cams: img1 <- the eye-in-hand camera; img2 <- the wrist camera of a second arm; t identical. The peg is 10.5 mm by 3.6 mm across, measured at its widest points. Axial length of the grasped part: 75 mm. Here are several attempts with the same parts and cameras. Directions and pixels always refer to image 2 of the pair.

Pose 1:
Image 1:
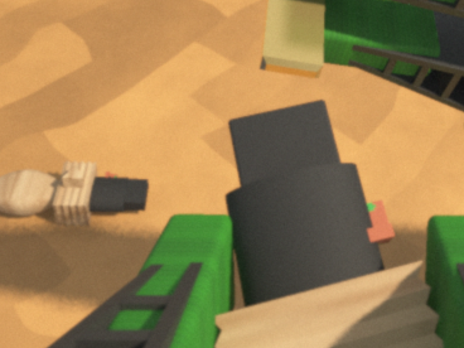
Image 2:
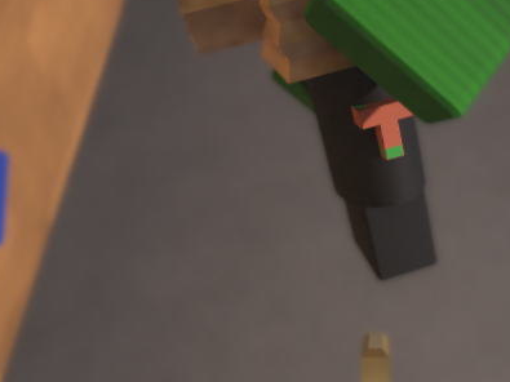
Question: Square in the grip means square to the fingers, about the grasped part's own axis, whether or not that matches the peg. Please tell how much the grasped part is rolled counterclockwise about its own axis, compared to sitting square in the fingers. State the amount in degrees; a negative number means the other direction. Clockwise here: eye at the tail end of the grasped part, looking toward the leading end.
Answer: -3
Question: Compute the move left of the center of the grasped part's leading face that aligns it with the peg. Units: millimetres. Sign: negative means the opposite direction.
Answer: 2
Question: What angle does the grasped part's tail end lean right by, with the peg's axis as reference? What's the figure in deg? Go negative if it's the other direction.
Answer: -12
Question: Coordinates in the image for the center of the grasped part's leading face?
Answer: (393, 252)
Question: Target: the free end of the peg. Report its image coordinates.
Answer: (375, 339)

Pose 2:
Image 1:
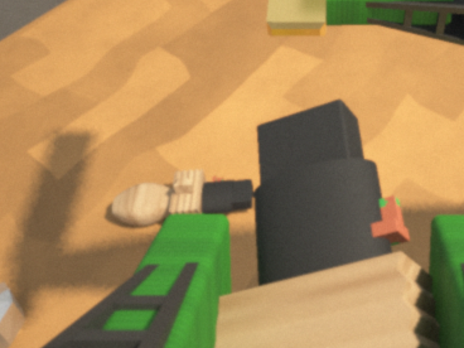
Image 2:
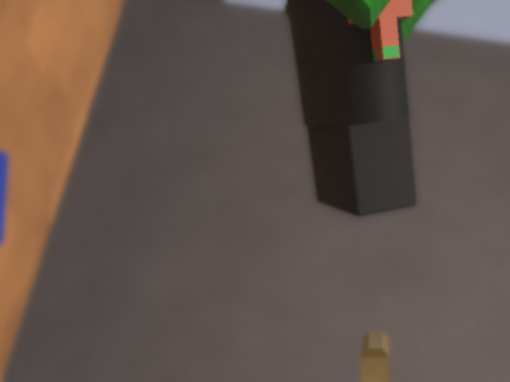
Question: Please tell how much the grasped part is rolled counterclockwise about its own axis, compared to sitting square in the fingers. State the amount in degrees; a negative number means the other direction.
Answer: 23
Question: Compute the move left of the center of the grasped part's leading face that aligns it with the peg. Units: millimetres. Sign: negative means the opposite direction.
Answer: -1
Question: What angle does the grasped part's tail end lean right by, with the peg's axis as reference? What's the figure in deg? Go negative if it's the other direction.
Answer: -6
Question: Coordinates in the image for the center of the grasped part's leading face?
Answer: (364, 204)
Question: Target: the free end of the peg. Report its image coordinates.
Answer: (375, 339)

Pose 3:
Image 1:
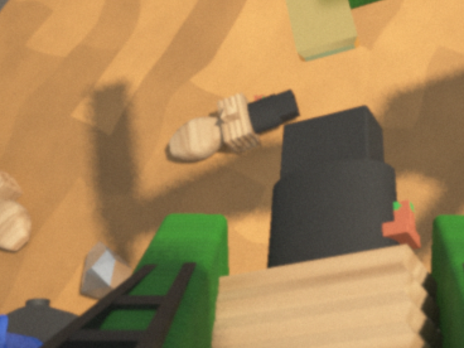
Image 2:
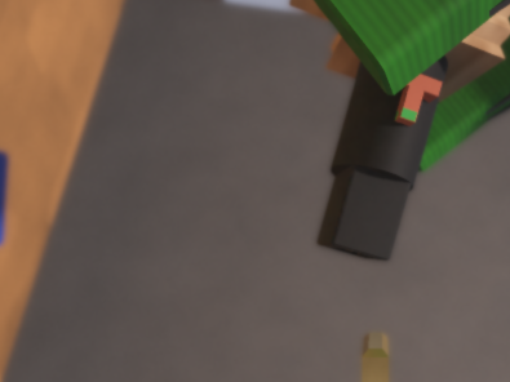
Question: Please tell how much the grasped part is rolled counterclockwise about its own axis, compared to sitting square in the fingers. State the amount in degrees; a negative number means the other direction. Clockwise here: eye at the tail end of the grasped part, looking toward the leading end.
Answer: 23
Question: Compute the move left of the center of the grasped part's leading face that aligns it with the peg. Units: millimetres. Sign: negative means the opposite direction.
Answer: -3
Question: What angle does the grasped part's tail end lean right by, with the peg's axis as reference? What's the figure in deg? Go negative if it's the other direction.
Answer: 16
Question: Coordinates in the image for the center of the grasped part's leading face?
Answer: (349, 252)
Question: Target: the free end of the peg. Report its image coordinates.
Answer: (375, 339)
